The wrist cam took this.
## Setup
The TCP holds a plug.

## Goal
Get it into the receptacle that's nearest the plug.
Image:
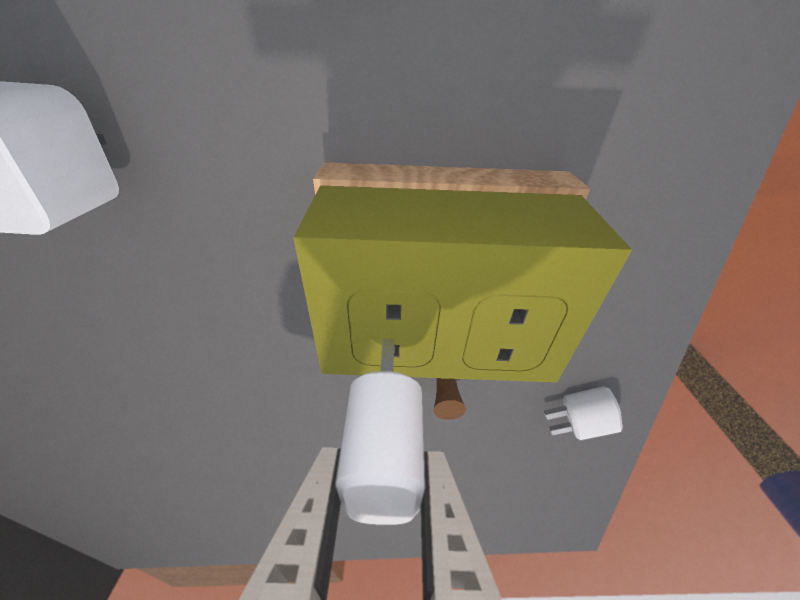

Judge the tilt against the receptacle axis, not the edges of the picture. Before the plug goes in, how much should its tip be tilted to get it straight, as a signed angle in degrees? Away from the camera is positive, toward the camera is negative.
+2.4°
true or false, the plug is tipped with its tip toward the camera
true
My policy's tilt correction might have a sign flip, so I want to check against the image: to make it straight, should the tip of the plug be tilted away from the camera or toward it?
The tip should be tilted away from the camera.
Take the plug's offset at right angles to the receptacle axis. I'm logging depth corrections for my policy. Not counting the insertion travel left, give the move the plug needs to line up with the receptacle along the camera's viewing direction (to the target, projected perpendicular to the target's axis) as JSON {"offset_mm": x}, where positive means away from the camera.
{"offset_mm": -2}
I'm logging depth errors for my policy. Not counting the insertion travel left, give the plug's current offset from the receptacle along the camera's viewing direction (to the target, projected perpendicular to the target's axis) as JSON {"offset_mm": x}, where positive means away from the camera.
{"offset_mm": 2}
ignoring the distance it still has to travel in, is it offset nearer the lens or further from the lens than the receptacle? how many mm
further from the lens, 2 mm
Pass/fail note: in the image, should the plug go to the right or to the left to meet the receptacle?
To the right
